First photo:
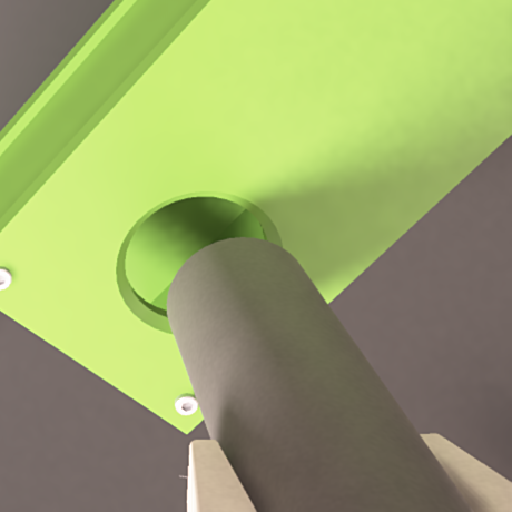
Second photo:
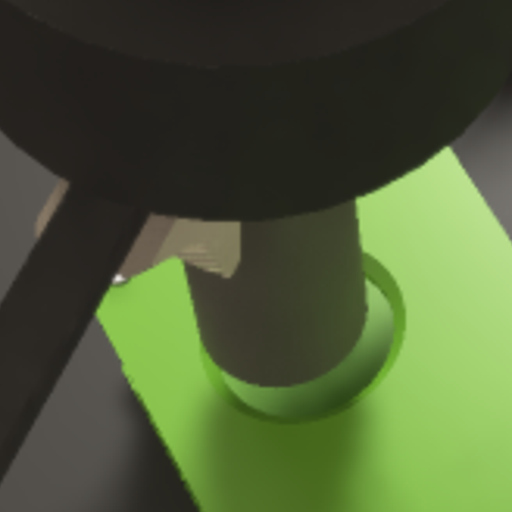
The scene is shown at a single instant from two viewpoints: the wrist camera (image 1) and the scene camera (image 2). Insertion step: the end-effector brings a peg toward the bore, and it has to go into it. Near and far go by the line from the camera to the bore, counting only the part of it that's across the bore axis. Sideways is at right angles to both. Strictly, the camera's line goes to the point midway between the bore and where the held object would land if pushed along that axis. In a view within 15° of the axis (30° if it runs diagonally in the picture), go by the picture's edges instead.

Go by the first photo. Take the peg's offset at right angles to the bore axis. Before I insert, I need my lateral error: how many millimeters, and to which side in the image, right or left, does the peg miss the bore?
3.4 mm, right

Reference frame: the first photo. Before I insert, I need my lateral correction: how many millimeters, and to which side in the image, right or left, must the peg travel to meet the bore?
3.4 mm, left

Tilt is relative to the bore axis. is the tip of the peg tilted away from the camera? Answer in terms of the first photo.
yes

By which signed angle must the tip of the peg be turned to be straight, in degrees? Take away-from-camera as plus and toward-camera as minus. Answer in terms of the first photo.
-5°

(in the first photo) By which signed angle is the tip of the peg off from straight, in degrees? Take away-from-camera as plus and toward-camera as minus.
+5°
